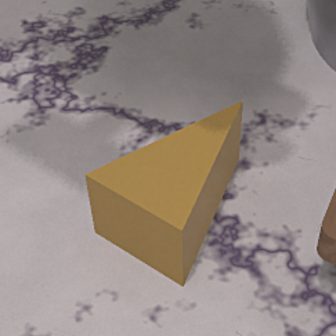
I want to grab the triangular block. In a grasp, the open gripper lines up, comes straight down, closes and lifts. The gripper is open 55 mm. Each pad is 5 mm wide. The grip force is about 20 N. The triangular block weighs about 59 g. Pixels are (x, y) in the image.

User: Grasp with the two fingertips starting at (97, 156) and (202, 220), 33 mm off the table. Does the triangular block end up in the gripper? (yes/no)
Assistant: yes
